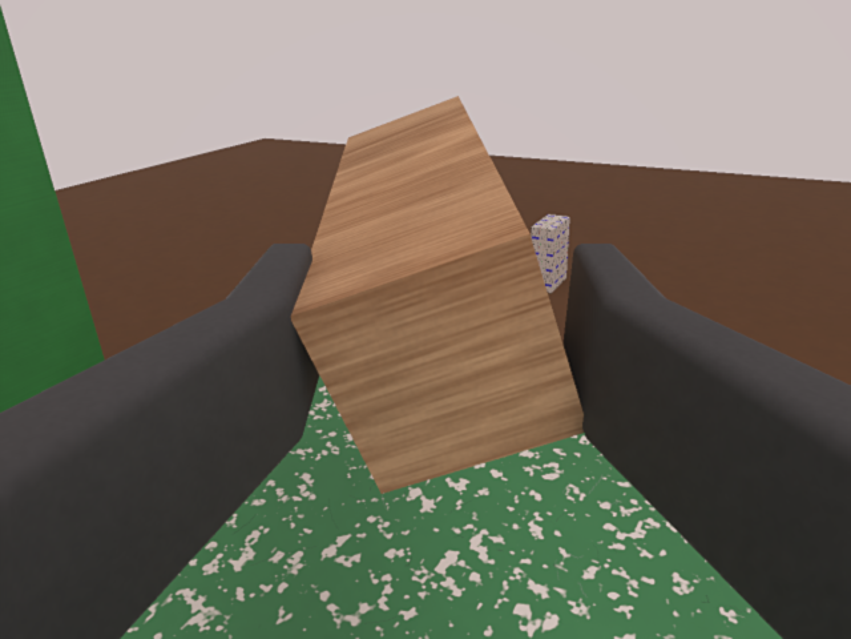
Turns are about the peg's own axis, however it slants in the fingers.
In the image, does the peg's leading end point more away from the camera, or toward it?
away

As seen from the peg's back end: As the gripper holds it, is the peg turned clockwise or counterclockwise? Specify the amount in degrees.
counterclockwise, 20°
